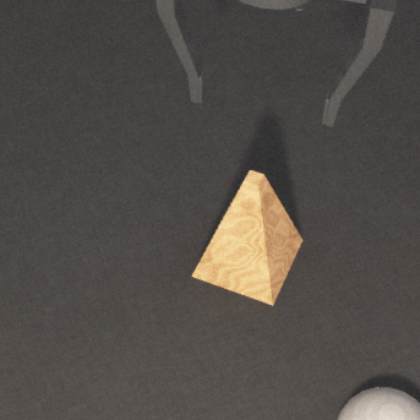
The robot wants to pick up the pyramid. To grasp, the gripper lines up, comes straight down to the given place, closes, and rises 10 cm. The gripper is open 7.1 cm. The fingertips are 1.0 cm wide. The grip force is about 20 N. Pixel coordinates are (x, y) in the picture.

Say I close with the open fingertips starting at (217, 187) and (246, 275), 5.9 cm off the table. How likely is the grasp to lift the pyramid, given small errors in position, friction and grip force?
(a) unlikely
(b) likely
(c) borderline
a
